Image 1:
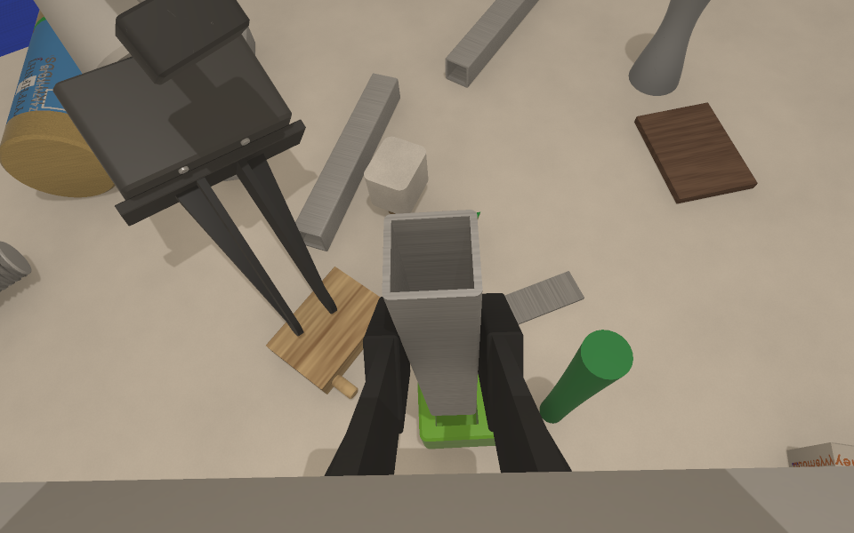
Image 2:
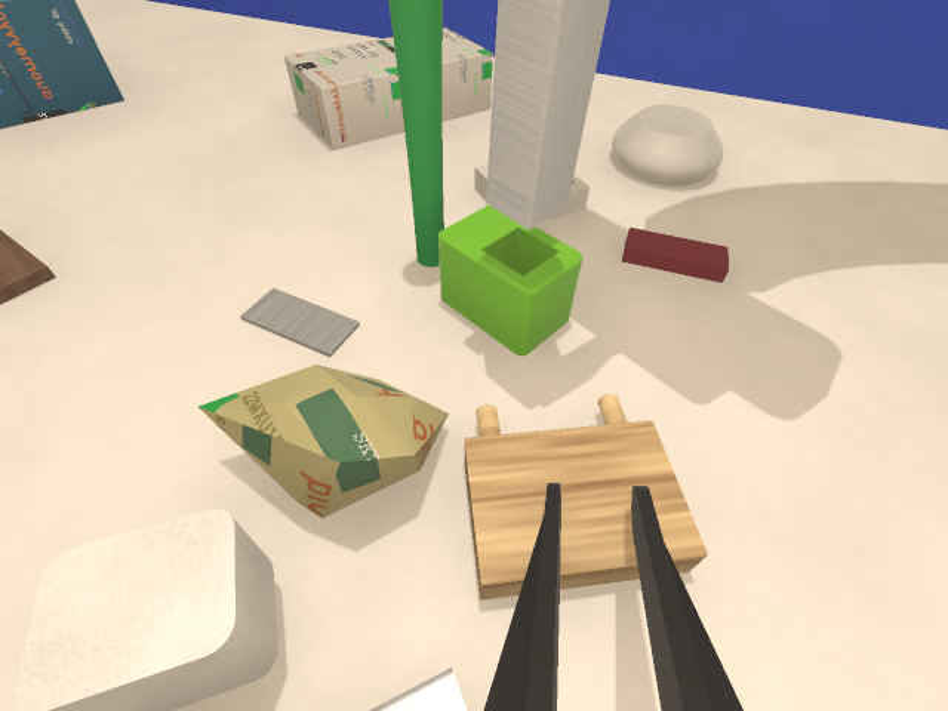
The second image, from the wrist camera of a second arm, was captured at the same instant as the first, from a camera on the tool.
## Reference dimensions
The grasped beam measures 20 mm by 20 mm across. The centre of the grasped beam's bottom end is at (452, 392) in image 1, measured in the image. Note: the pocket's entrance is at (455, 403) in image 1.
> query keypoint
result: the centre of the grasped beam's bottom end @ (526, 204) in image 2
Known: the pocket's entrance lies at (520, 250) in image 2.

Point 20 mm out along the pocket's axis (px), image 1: (455, 394)
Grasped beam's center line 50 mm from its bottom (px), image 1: (447, 362)
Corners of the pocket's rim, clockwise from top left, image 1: (433, 383), (474, 381), (478, 424), (435, 426)
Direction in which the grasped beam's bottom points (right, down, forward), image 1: [0.08, 0.45, 0.89]
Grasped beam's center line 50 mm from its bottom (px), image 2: (549, 32)
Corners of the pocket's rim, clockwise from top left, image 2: (481, 249), (518, 227), (559, 251), (523, 276)
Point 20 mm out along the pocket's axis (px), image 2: (525, 202)
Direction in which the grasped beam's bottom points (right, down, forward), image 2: [-0.05, 0.64, 0.77]
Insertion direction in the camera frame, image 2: [-0.04, 0.66, 0.75]
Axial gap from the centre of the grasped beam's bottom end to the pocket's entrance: 20.4 mm
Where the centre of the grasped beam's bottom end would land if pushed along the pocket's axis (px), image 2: (521, 253)
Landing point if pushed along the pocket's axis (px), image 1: (452, 400)
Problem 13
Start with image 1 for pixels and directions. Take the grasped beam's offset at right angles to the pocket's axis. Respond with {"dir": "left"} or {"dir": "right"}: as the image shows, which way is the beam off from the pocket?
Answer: {"dir": "left"}
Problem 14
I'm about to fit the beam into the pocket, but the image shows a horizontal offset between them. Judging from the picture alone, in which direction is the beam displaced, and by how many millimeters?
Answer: Left, 1.5 mm.
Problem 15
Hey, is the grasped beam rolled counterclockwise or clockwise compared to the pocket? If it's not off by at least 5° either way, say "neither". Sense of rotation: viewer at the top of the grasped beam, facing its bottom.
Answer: neither
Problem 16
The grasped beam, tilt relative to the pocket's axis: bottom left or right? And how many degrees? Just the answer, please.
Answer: Right, 2°
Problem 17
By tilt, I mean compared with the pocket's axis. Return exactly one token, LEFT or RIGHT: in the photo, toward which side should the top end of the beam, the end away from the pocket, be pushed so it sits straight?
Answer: RIGHT
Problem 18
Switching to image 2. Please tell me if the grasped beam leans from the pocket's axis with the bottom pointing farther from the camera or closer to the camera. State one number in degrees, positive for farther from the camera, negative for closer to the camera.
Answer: 1
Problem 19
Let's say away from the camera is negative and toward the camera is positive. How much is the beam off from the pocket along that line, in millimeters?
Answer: +1.9 mm
